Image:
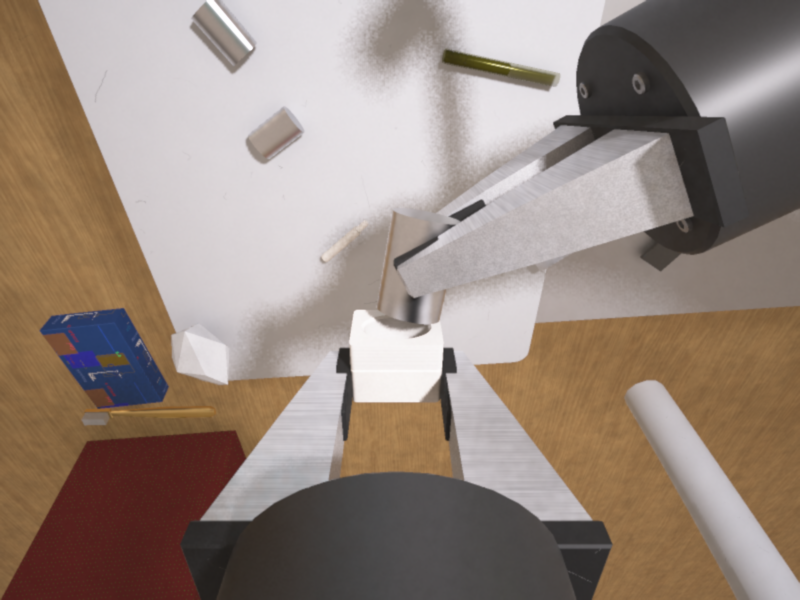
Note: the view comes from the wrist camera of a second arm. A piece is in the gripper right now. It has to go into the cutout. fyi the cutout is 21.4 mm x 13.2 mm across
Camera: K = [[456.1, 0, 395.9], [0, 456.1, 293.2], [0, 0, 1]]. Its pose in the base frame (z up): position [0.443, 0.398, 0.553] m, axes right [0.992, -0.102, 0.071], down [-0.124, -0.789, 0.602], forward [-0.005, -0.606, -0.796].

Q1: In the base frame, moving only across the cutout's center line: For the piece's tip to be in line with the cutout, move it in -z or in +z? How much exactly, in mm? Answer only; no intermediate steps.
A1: 1.7 mm +z

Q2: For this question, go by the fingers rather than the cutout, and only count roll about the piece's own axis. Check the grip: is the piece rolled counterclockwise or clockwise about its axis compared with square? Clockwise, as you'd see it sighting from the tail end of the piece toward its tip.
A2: clockwise

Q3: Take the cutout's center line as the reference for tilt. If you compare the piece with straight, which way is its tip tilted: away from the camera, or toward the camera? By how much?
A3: Toward the camera, 7 degrees

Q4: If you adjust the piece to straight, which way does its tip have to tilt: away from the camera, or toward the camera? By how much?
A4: Away from the camera, 7 degrees

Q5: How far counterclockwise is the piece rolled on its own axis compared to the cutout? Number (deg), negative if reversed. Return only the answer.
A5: -13

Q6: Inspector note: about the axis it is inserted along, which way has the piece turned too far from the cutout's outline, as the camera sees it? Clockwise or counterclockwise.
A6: clockwise

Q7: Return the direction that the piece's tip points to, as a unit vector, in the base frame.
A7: [-0.28, -0.93, 0.23]

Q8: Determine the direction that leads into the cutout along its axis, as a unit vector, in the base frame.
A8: [-0.11, -0.98, 0.13]

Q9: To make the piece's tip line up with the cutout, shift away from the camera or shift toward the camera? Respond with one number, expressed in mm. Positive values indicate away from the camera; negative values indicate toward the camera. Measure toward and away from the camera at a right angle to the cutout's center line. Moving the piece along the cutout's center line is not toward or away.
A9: -2.1

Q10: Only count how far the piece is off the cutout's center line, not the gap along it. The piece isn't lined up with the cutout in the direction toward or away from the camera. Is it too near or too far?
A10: Too far

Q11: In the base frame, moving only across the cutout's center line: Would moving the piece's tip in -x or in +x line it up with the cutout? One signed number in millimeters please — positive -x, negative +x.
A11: 3.8

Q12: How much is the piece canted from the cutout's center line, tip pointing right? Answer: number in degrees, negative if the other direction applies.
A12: -9

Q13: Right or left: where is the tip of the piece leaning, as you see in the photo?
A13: left

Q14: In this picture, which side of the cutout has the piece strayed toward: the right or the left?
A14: It has strayed toward the right.

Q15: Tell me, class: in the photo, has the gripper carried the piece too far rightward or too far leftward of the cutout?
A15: It has carried it too far rightward.

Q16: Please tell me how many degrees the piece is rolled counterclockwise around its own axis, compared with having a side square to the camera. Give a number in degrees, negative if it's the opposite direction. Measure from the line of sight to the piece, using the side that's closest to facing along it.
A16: -6

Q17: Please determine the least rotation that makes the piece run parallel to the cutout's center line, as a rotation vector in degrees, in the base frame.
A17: [6, 1, 10]
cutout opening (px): [396, 326]
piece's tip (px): [407, 313]
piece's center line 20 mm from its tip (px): [419, 255]
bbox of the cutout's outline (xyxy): [363, 315, 428, 338]
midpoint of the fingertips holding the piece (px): [402, 268]
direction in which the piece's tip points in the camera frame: [-0.16, 0.91, 0.38]
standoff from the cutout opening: 3.9 mm
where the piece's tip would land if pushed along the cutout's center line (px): [407, 323]
